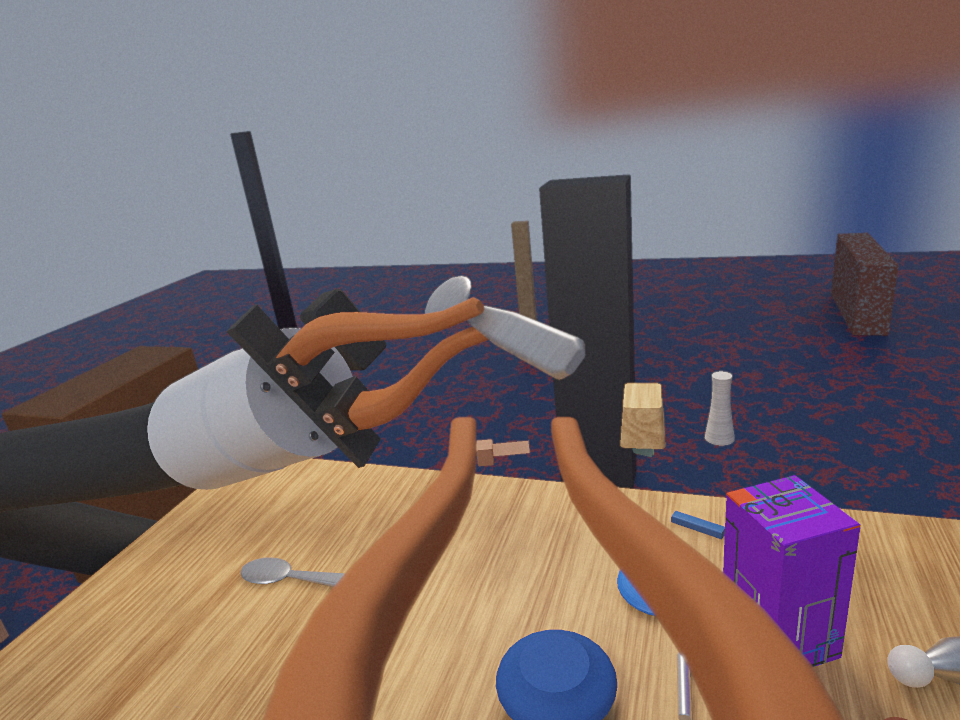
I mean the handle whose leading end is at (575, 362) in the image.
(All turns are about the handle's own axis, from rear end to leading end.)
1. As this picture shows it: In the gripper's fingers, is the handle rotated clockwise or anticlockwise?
Anticlockwise

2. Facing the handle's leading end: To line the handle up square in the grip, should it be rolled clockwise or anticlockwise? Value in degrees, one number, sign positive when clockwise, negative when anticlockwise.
14

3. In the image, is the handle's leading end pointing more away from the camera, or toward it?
Toward

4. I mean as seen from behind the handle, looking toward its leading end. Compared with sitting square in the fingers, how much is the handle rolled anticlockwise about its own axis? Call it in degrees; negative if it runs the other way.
-14

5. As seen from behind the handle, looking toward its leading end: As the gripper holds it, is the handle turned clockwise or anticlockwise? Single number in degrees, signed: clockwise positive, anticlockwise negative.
14
